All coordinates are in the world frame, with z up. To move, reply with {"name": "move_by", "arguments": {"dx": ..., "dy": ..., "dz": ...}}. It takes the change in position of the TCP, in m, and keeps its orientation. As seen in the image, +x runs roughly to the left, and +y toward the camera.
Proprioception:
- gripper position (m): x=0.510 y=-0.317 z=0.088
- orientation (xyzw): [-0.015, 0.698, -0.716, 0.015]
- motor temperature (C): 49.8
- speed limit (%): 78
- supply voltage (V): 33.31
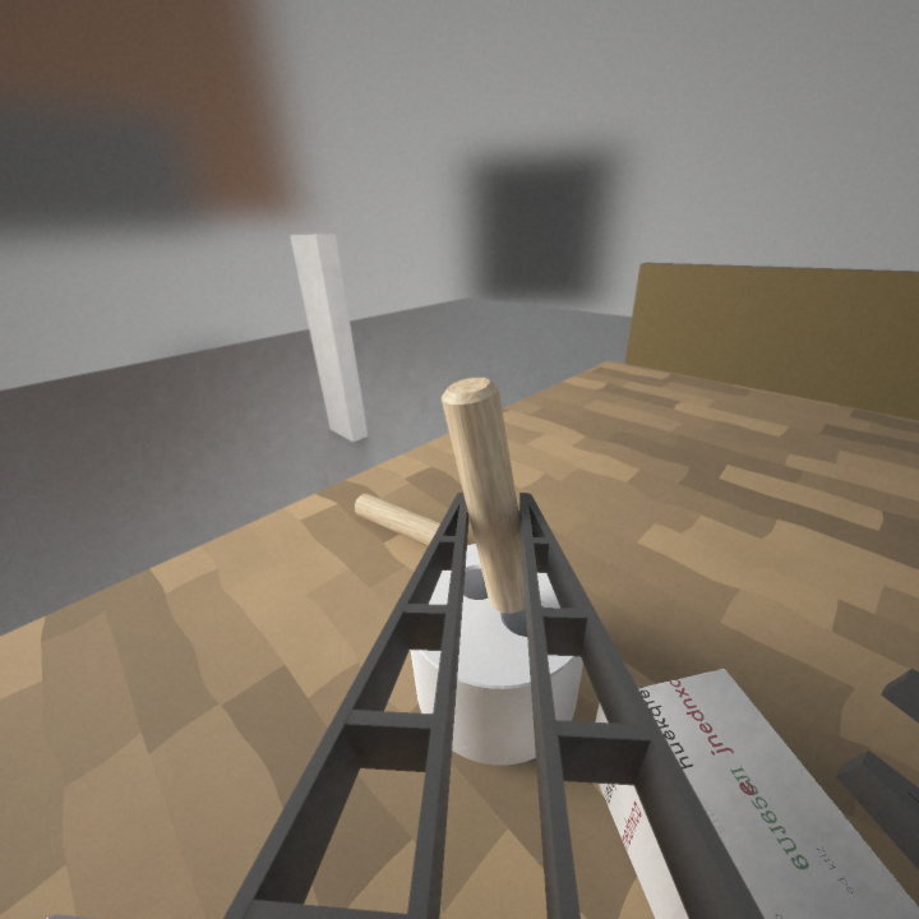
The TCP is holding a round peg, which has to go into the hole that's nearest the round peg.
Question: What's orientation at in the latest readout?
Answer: [-0.015, 0.698, -0.716, 0.015]
